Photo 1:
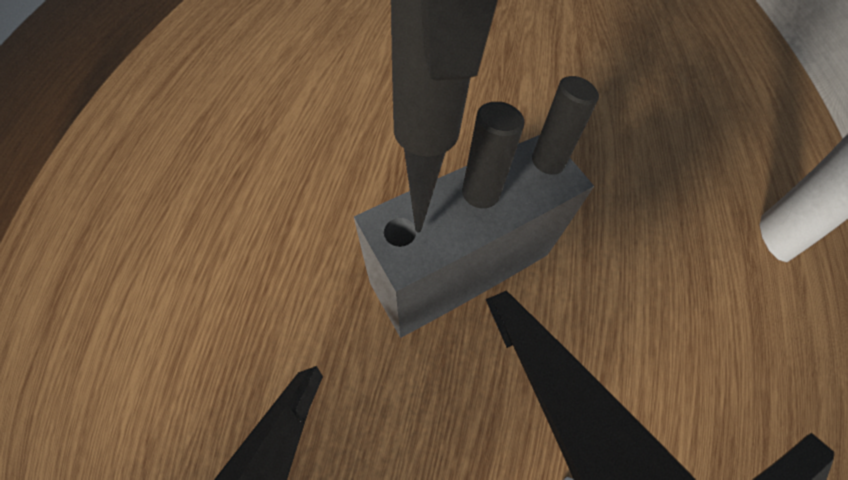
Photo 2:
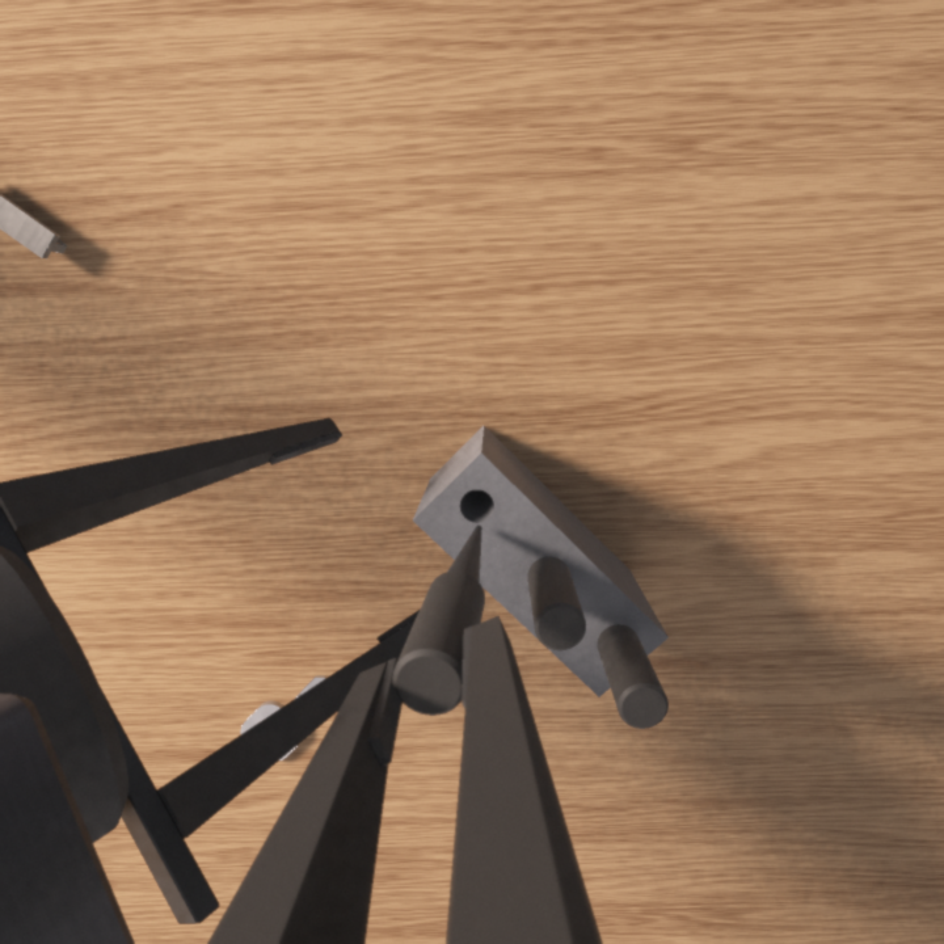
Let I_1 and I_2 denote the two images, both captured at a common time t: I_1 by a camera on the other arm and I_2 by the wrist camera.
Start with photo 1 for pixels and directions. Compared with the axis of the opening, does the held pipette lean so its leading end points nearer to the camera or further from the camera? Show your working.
If it were straight, the held pipette would be seen about 29° from end-on
It's seen about 24° from end-on
Its back end leans 29 - 24 = 5° nearer to the camera, so its leading end points further from the camera
So: further
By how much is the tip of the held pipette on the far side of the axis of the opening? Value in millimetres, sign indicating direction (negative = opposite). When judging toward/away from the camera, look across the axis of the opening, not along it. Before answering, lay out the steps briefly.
Photo 1: leading end at [418, 229], opening at [400, 232]
Photo 2: leading end at [478, 528], opening at [477, 506]
Let g be the gap along the axis, d the offset away from photo 1's camera, and s the offset to the right in photo 1
s ≈ 6.4 mm
In photo 1 it looks 0.6 mm out along the axis: 0.48 g + 0.88 d - 0.04 s = 0.6
In photo 2 it looks 1.3 mm across the axis (right is positive): 0.93 d + 0.37 s = 1.3
Solving: g = 3.9 mm, d = -1.1 mm
So: -1.1
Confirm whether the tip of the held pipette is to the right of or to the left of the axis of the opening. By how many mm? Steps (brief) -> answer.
Leading end at [418, 229], opening at [400, 232]
Gap along the axis ≈ 4.0 mm
Pushed straight in, it lands at [418, 234]
Its miss has a component of 18.1 px to the right
Scale that way ≈ 2.82 px/mm
Offset = 18.1 / 2.82 = 6.4 mm
So: 6.4 mm right
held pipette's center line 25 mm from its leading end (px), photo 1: [421, 194]
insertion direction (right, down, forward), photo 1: [-0.03, 0.46, 0.89]
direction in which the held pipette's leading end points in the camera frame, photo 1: [-0.05, 0.38, 0.92]
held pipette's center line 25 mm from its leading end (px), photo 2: [470, 555]
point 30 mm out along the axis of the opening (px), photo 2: [474, 532]
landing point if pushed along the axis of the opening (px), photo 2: [479, 524]
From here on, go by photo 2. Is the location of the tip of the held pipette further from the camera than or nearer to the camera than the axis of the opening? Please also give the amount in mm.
6.4 mm further
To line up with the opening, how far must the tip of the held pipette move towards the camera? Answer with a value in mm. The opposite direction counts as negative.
6.4
